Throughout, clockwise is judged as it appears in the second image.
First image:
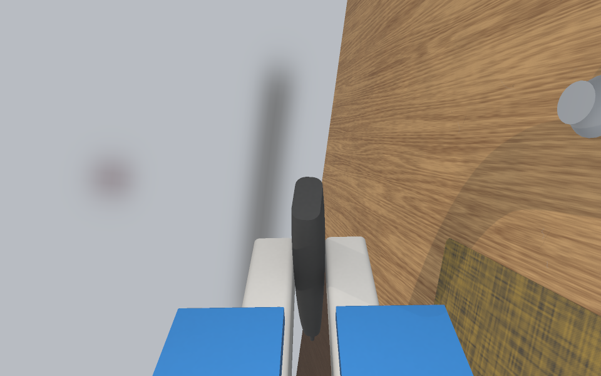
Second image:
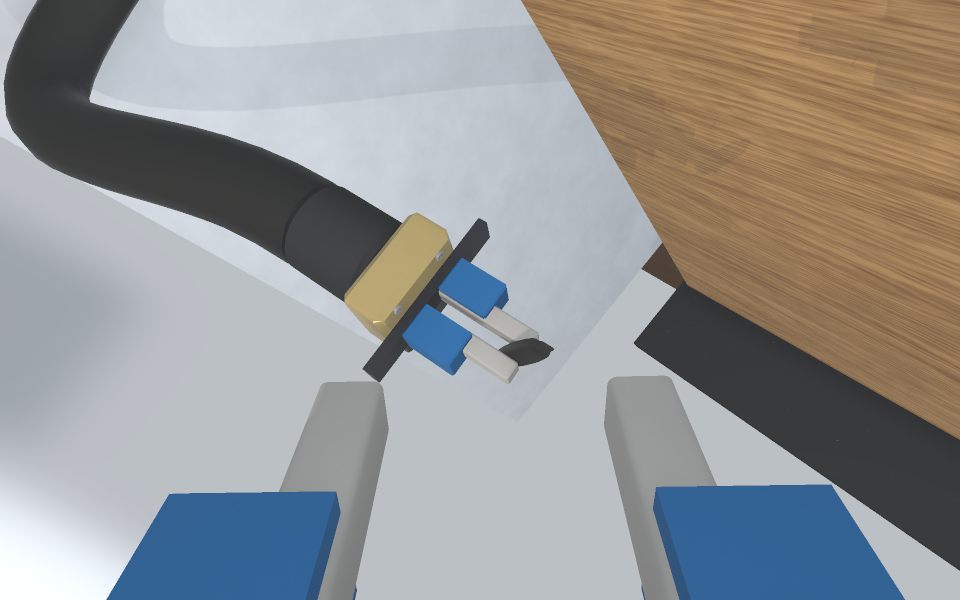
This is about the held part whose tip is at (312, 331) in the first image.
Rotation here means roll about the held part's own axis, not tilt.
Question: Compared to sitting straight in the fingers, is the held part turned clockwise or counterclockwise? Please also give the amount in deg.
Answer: 6° counterclockwise
